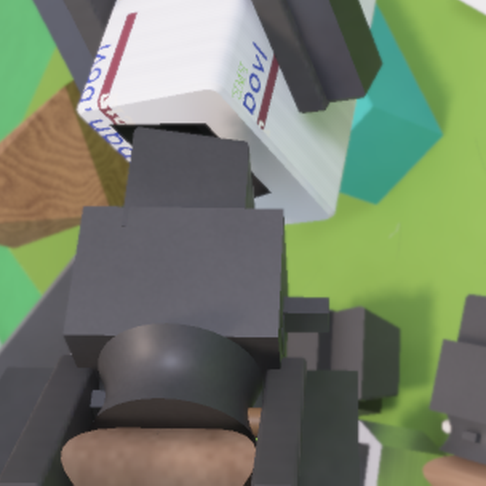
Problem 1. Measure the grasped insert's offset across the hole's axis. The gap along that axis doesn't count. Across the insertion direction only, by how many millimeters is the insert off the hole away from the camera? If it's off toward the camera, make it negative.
-10 mm

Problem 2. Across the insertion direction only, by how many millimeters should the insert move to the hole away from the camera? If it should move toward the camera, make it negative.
+10 mm

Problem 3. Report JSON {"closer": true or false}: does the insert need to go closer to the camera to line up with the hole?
{"closer": false}

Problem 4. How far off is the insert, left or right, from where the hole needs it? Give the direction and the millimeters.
1 mm right

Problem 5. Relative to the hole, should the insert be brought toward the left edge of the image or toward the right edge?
It should be brought toward the left edge.

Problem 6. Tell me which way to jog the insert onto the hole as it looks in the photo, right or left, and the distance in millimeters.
Left, 1 millimeter

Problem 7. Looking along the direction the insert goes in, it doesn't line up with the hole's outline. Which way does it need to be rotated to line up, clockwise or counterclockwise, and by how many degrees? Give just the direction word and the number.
counterclockwise 28

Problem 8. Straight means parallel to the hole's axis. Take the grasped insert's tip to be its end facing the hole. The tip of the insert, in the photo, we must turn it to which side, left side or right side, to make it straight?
right

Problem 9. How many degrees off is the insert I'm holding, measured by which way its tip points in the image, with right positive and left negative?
-9°

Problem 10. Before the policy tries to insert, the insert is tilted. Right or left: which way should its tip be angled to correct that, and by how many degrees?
Right, 9 degrees
